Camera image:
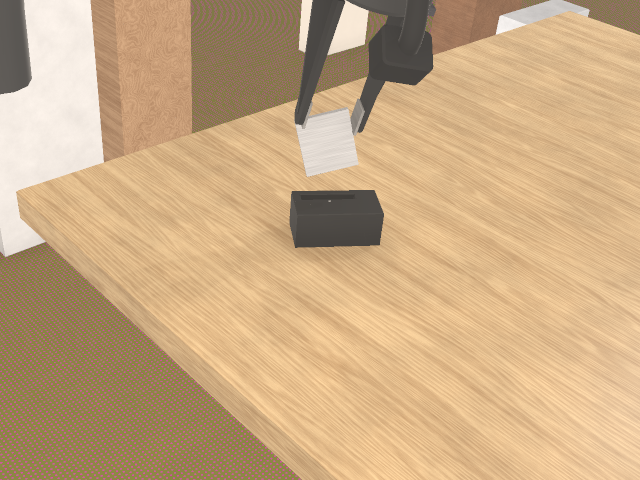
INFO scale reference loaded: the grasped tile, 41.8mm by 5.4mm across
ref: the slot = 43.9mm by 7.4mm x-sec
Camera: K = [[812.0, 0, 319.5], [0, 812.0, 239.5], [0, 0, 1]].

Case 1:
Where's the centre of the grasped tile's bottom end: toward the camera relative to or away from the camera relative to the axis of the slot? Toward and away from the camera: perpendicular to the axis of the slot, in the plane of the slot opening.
Away
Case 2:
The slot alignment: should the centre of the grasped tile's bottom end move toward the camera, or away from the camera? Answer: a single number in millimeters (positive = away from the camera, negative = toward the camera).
-4.5
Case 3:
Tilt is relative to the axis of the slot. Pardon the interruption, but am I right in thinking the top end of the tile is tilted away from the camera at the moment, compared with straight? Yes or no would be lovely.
Yes
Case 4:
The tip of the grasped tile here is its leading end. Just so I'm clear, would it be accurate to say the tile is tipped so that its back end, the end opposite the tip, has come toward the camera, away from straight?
No
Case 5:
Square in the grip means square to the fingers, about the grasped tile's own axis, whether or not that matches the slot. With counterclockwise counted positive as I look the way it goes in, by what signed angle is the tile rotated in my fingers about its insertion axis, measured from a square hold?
-7°
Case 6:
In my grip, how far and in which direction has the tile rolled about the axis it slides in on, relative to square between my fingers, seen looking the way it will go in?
7° clockwise
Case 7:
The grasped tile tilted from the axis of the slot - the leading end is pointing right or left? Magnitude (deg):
Right, 16°
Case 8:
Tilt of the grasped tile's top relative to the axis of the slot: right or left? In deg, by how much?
Left, 16°
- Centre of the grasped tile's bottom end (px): [332, 169]
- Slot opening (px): [328, 196]
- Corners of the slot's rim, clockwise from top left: [300, 194], [354, 193], [355, 198], [301, 199]
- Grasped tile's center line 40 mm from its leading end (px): [322, 122]
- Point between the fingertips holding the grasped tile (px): [327, 126]
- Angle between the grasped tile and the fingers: 30°
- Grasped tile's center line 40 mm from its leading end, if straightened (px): [336, 123]
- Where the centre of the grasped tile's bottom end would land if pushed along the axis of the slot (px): [329, 193]
